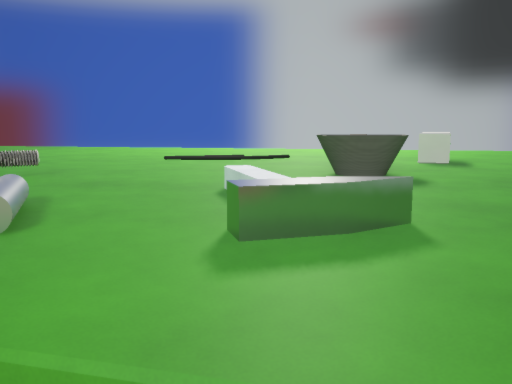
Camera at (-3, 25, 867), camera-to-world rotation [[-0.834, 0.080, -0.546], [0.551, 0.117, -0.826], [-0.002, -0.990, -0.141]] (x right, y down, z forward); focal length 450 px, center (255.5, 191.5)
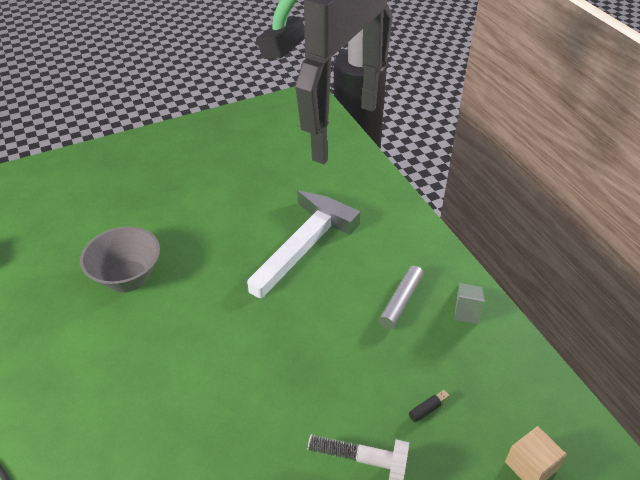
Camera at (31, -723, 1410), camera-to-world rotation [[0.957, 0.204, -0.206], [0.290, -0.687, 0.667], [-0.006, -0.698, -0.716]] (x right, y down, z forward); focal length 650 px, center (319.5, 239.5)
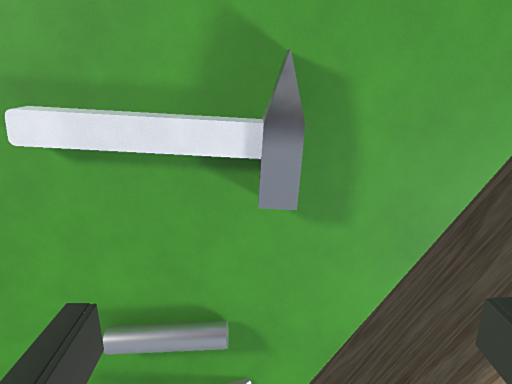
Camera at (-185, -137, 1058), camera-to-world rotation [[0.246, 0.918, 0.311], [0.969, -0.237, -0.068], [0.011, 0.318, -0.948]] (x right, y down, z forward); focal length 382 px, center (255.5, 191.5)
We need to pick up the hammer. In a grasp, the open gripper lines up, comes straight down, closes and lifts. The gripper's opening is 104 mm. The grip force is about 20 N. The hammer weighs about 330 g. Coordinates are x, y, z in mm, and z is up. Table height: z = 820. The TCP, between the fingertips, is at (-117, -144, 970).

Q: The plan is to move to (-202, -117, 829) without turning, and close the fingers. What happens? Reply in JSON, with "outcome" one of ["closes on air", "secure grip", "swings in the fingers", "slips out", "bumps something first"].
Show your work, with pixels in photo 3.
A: Open fingertips: (186, 24) and (375, 22)
Their height above the table: 9 mm
Way in: clear.
Between the pads: nothing. They close 6 mm to the side of it.
Answer: {"outcome": "closes on air"}

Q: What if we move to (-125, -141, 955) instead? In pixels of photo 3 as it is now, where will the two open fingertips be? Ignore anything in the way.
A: (118, 271) and (458, 267)

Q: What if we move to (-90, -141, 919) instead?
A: (177, 298) and (421, 294)

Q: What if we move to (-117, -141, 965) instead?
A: (115, 313) and (479, 308)

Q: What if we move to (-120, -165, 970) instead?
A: (24, 332) and (402, 326)
